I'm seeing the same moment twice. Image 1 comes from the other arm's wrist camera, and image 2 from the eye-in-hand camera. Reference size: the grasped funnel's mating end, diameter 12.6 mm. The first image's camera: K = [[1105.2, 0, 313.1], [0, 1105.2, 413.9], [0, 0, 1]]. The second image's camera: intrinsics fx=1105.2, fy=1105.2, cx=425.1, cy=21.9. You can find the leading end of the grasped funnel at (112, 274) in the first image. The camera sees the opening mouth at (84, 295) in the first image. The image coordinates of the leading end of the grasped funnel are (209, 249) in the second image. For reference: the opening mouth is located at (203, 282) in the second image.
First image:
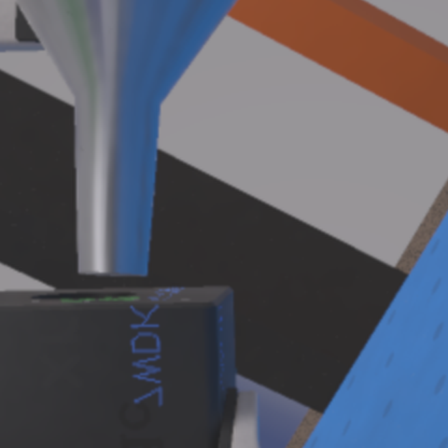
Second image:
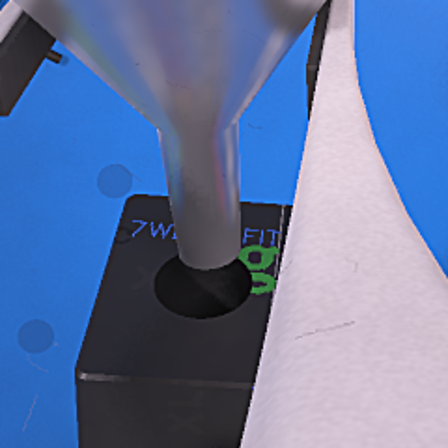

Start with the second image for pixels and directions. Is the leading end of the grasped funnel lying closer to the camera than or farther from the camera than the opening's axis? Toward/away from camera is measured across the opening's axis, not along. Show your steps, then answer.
The second image: tip at (209, 249), opening at (203, 282)
The first image: tip at (112, 274), opening at (84, 295)
Let g be the gap along the axis, d the offset away from the second image's camera, and s the offset to the right in the second image
s ≈ 0.8 mm
In the second image it looks 5.3 mm out along the axis: 0.72 g + 0.7 d = 5.3
In the first image it looks 4.3 mm across the axis (right is positive): 1.0 d - 0.1 s = 4.3
Solving: g = 3.1 mm, d = 4.4 mm
Final answer: farther
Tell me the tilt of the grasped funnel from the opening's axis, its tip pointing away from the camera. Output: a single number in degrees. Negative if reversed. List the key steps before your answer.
If it were straight, the grasped funnel would be seen about 47° from end-on
It's seen about 52° from end-on
Its tail end leans 52 - 47 = 5° farther from the camera, so its tip points closer to the camera
Final answer: -5
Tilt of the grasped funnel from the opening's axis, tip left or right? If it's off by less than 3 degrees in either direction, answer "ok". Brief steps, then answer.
Tip at (209, 249)
30 mm back along its center line: (195, 92)
If it were straight, that would be at (215, 99)
The difference has a component of 20.5 px left
At about 6.74 px/mm, that's 20.5 / 6.74 = 3.0 mm
Its tail end leans asin(3.0 / 30) = 6° that way, so its tip points right
Final answer: right
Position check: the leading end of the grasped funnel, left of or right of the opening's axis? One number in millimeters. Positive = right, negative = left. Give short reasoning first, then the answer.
Tip at (209, 249), opening at (203, 282)
Gap along the axis ≈ 3.1 mm
Pushed straight in, it lands at (209, 263)
Its miss has a component of 5.2 px right
Scale that way ≈ 6.21 px/mm
Offset = 5.2 / 6.21 = 0.8 mm
Final answer: +0.8
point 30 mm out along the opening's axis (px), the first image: (72, 88)
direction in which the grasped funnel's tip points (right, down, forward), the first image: [-0.04, 1.00, 0.07]
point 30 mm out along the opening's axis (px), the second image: (208, 133)
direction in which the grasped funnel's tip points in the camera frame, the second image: [-0.01, 0.89, 0.46]
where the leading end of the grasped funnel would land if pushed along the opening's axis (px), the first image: (113, 295)
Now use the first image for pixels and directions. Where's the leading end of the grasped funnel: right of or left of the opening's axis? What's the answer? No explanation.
right
